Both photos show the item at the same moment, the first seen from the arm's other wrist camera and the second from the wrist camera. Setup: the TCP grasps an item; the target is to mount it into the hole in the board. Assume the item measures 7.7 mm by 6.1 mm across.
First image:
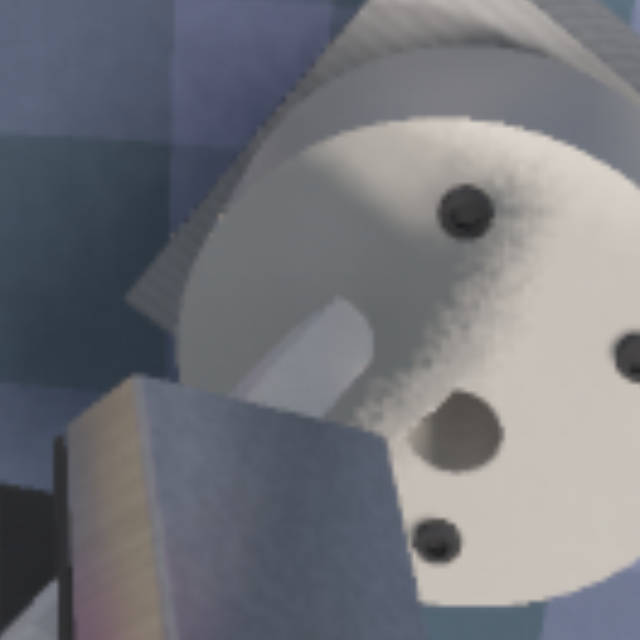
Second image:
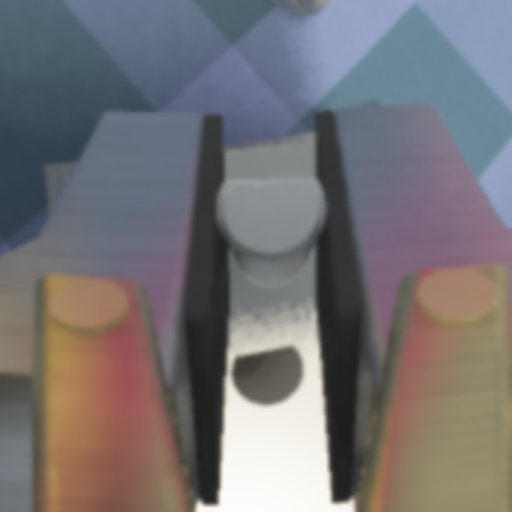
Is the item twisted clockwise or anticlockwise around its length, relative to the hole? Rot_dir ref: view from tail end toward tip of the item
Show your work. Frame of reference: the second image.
Across its tip, its midline runs from (242,256) to (301,254)
Matched to the hole, that would run from (242,260) to (301,250)
So it's rolled about 9° clockwise
Answer: clockwise
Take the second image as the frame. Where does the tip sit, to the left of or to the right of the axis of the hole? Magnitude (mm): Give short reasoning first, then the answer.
Tip at (271,255), hole at (268,371)
Gap along the axis ≈ 2.0 mm
Pushed straight in, it lands at (267,254)
Its miss has a component of 0.2 px to the left
Scale that way ≈ 8.59 px/mm
Offset = 0.2 / 8.59 = 0.0 mm
Answer: 0.0 mm
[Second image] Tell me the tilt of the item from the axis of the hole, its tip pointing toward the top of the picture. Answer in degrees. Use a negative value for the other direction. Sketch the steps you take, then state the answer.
Tip at (271,255)
30 mm back along its center line: (271,227)
If it were straight, that would be at (363,276)
The difference has a component of 52.8 px toward the top of the picture
At about 11.42 px/mm, that's 52.8 / 11.42 = 4.6 mm
Its tail end leans asin(4.6 / 30) = 9° that way, so its tip points toward the bottom of the picture
Answer: -9
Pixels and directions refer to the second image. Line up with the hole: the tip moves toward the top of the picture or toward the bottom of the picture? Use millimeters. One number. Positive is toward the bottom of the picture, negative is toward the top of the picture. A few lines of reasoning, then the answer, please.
Tip at (271,255), hole at (268,371)
Gap along the axis ≈ 2.0 mm
Pushed straight in, it lands at (267,254)
Its miss has a component of 116.9 px toward the top of the picture
Scale that way ≈ 8.22 px/mm
Offset = 116.9 / 8.22 = 14.2 mm
Answer: +14.2
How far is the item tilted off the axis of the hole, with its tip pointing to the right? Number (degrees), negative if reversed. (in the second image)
+14
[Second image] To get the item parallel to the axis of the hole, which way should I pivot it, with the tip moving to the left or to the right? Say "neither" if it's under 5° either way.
left
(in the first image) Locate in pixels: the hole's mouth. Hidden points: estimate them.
(452,432)
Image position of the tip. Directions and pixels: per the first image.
(334,330)
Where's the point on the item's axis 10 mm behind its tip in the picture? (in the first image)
(276,394)
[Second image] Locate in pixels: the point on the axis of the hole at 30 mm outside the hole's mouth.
(356,428)
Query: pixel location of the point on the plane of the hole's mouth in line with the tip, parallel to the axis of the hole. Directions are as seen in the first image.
(338,319)
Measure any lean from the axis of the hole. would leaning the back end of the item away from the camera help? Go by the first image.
no
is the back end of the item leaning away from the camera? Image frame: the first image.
yes
